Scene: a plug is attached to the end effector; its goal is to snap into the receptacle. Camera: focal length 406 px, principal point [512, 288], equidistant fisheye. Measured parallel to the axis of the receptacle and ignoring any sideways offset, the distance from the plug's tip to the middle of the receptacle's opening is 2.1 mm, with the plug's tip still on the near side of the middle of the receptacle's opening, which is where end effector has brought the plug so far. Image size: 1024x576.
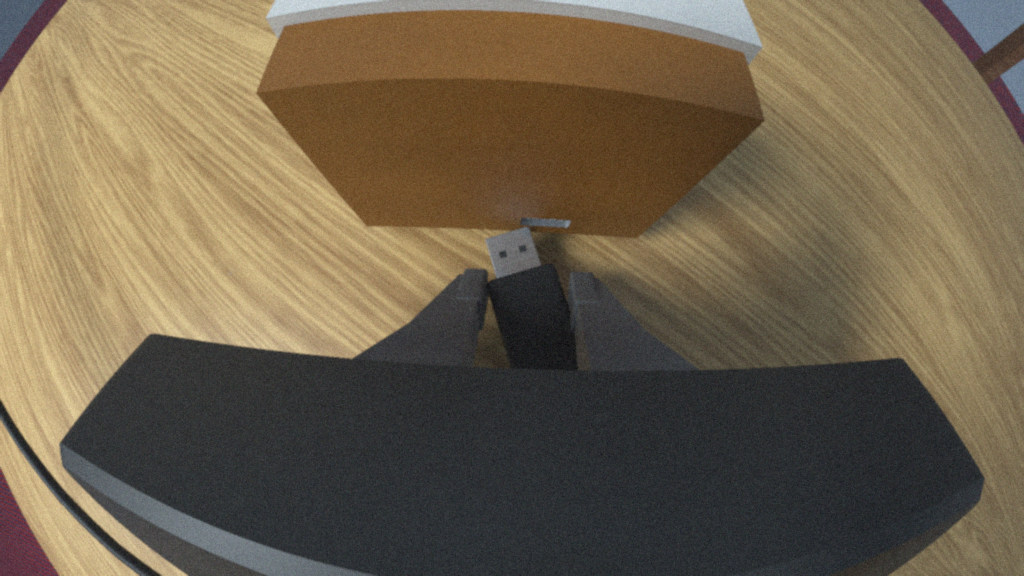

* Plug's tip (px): [507, 235]
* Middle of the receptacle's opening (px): [545, 222]
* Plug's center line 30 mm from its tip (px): [540, 342]
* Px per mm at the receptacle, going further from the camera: 1.3
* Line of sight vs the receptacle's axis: 70.0 degrees
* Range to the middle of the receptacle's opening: 10.5 cm
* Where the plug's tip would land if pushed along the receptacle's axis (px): [507, 227]
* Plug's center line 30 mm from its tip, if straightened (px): [502, 348]

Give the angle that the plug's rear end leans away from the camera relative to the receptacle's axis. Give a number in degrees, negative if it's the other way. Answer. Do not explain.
-3.4

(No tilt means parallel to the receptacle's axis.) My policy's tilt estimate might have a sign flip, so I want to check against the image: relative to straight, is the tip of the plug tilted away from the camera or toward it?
The tip is tilted away from the camera.

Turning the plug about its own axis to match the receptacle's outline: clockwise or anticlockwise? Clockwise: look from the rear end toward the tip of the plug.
Clockwise

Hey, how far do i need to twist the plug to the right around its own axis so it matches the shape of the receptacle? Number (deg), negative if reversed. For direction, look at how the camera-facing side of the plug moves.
4.1

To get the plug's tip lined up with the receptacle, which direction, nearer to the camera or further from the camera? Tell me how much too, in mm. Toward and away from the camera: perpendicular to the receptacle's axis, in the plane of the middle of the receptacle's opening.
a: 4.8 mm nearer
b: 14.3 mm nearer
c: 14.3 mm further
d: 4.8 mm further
a

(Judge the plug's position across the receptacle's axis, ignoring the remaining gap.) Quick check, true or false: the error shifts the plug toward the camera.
False

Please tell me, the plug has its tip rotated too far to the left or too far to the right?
Too far to the left.

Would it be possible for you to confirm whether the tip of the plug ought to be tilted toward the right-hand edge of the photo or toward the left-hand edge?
It ought to be tilted toward the right-hand edge.
